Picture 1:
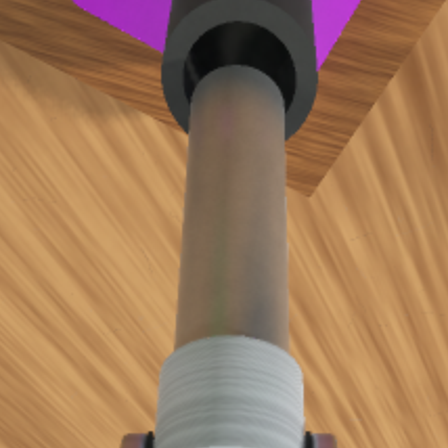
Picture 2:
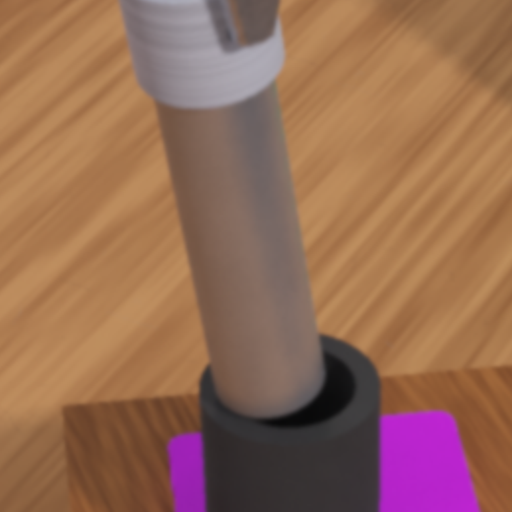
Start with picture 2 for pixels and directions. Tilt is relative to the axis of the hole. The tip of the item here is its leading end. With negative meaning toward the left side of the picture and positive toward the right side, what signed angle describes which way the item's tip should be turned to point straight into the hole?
-6.5°
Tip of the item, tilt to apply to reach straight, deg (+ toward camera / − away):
4.6°
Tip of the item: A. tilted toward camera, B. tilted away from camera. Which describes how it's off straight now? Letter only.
B
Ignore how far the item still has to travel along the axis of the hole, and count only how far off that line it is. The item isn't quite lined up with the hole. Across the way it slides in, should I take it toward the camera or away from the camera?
away
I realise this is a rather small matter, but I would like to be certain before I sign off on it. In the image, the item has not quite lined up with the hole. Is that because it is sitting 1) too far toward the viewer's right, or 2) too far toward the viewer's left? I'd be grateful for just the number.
2
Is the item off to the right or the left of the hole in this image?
The left
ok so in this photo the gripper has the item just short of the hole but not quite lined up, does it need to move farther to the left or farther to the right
farther to the right
